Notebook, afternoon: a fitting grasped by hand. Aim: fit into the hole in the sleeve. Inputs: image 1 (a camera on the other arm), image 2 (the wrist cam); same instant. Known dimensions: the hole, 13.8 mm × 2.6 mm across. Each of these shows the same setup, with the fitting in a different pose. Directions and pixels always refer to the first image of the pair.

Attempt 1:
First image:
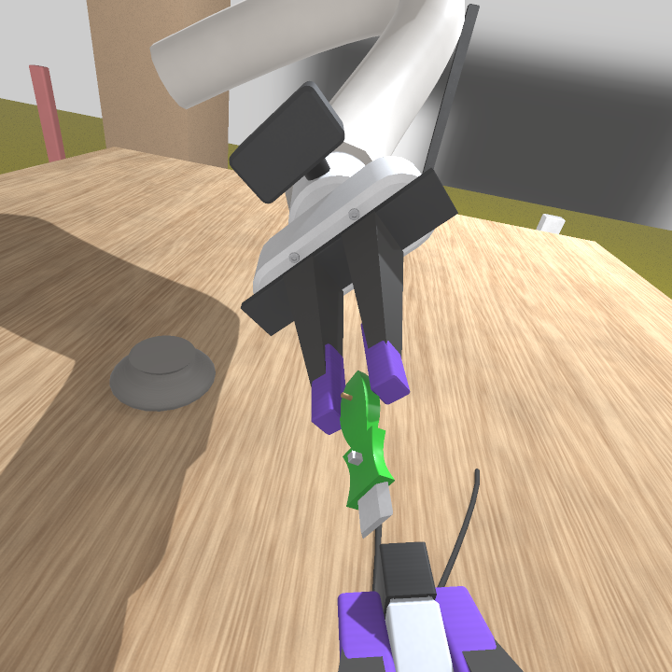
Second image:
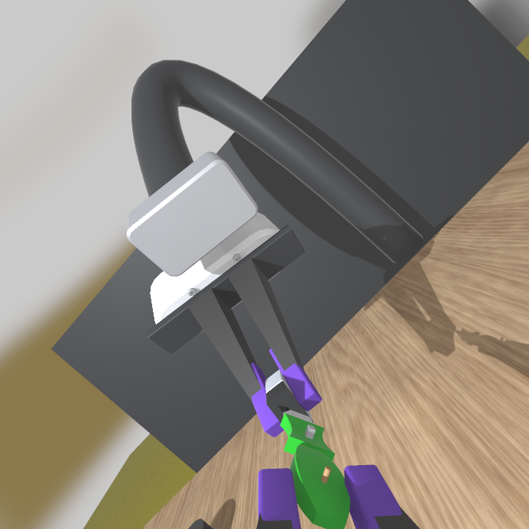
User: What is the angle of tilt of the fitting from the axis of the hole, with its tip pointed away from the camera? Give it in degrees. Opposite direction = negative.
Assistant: -0.3

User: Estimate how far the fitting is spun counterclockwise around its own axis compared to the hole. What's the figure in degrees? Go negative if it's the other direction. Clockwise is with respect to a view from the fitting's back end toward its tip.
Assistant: 31.8
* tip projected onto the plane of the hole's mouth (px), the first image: (378, 563)
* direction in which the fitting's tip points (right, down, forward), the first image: [0.05, 0.58, -0.81]

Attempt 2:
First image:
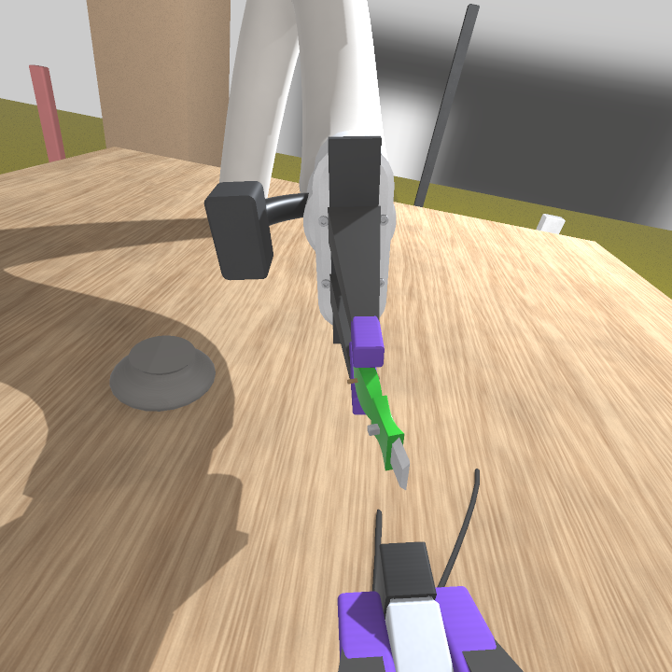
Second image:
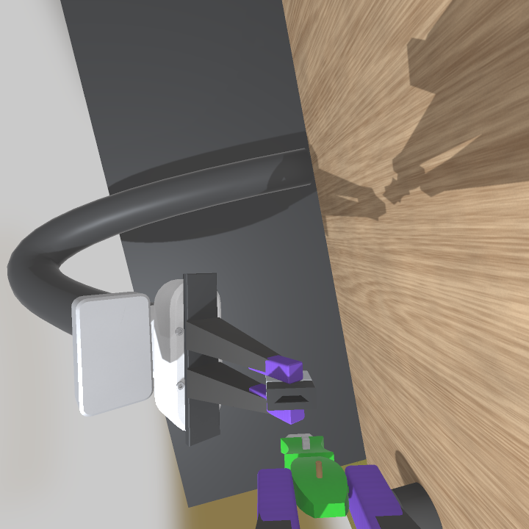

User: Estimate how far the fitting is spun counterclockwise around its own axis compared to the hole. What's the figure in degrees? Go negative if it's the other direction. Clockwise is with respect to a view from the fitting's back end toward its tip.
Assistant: 0.0
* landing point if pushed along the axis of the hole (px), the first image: (423, 566)
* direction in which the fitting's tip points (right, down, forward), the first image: [0.21, 0.56, -0.80]

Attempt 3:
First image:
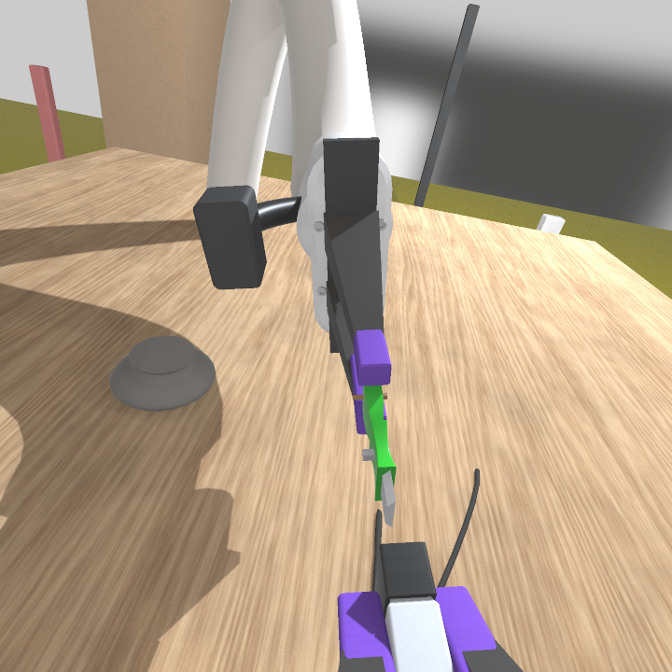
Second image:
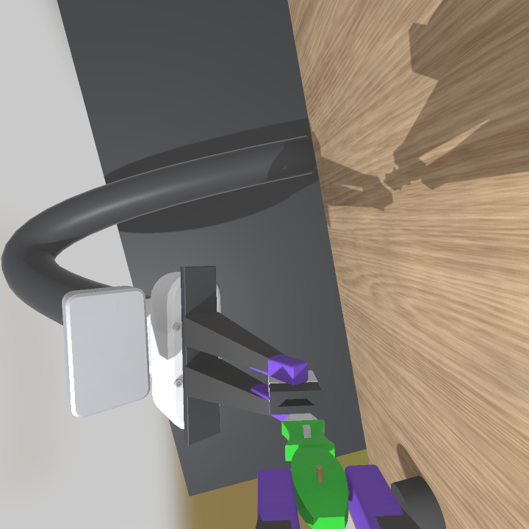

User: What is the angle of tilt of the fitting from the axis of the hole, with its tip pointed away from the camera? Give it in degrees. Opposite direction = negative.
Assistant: 0.0

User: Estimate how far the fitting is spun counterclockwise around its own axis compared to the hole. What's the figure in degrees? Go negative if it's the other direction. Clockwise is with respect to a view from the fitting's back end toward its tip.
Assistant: 0.0
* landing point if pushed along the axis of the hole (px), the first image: (398, 567)
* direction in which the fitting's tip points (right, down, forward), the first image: [0.05, 0.59, -0.81]

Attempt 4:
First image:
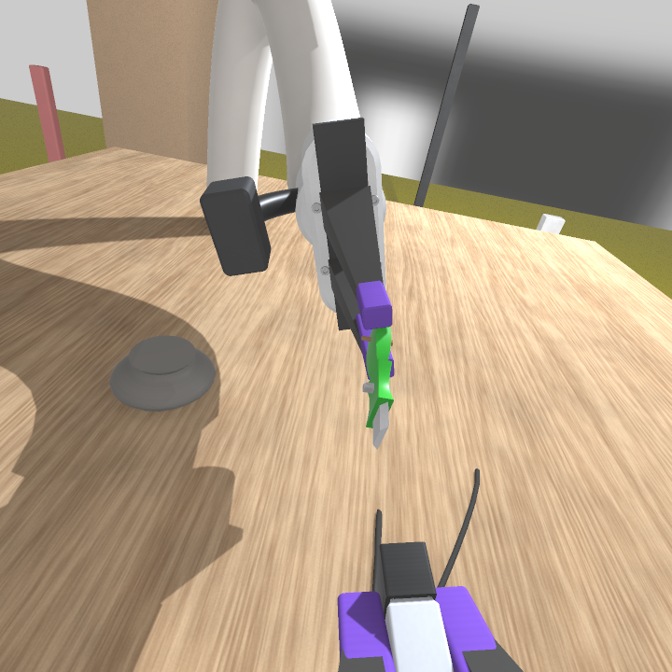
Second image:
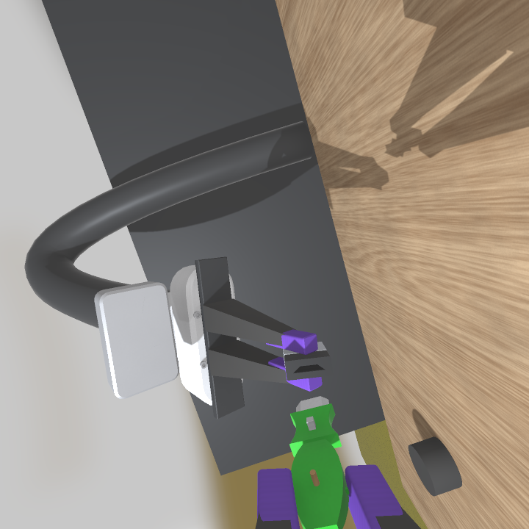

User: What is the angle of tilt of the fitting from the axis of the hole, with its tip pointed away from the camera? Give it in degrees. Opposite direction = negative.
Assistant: 4.6

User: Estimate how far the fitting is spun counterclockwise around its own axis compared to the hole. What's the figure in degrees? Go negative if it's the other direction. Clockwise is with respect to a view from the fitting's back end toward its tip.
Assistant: 11.4
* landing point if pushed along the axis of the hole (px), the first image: (399, 560)
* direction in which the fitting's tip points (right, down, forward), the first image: [-0.07, 0.67, -0.74]

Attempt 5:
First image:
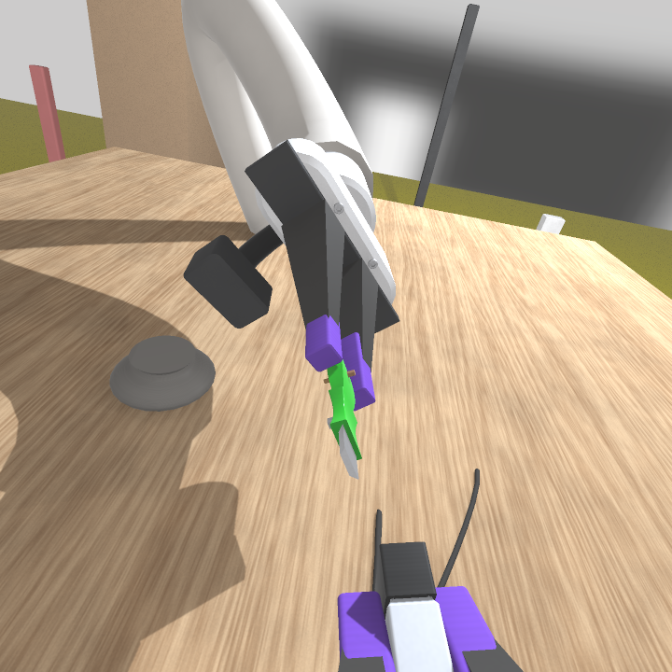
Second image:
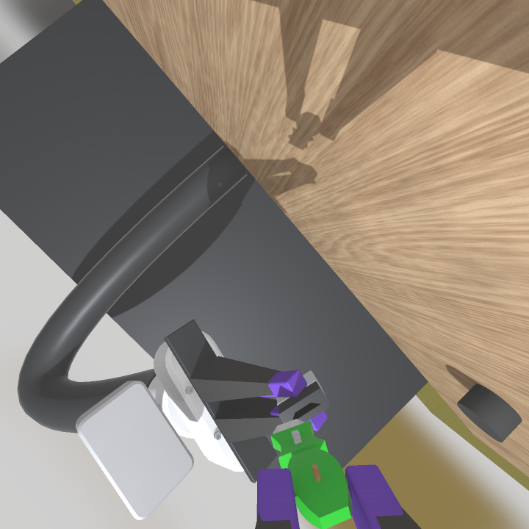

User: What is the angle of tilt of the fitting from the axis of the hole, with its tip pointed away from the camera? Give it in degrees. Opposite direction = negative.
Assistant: -8.7

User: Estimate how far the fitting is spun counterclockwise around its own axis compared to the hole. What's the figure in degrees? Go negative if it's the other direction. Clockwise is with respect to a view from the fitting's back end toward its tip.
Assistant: -16.7
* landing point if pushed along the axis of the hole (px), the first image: (355, 558)
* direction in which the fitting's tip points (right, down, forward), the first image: [0.04, 0.46, -0.89]
